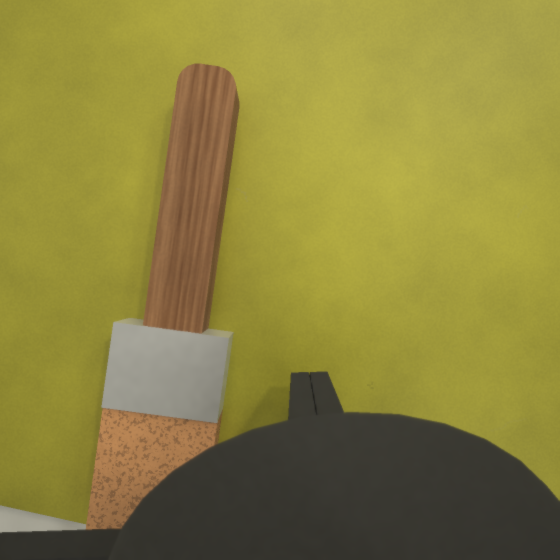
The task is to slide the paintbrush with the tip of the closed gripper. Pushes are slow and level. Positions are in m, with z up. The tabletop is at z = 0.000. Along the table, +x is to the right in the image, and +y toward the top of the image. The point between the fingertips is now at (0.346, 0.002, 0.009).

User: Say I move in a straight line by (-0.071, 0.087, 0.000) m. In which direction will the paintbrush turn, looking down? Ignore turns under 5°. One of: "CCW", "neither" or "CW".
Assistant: CCW

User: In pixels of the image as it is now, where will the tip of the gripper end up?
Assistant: (82, 124)

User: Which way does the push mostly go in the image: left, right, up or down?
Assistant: up

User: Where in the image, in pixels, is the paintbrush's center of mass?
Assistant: (175, 339)

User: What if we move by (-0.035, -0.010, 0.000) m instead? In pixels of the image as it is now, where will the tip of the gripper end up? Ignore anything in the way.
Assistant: (197, 435)

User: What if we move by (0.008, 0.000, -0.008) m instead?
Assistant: (329, 393)
